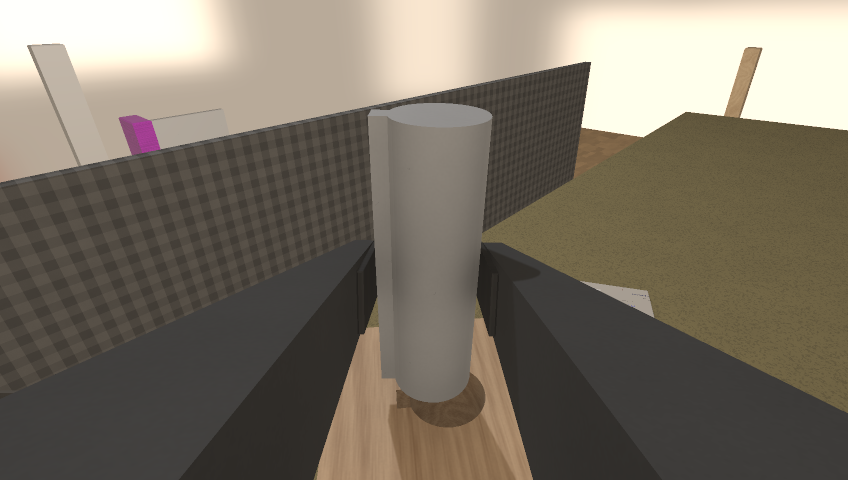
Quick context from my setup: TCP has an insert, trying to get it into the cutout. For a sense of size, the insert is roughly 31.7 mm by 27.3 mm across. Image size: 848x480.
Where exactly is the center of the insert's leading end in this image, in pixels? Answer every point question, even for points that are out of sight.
(432, 371)

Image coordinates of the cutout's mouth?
(446, 394)

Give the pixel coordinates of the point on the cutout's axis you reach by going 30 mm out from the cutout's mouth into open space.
(447, 331)

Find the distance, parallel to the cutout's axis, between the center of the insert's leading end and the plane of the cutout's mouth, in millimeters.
10 mm

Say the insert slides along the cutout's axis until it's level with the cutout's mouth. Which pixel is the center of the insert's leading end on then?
(432, 391)

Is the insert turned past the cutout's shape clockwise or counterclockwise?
clockwise

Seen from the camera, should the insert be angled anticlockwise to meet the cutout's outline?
Yes

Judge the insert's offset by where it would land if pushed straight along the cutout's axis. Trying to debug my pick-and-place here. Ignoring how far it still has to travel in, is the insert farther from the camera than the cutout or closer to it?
Farther

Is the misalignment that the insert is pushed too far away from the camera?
Yes

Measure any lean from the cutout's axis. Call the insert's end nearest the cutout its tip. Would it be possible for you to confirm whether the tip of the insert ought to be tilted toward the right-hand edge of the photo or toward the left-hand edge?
It ought to be tilted toward the right-hand edge.

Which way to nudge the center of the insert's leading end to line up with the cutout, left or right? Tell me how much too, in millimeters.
5 mm right
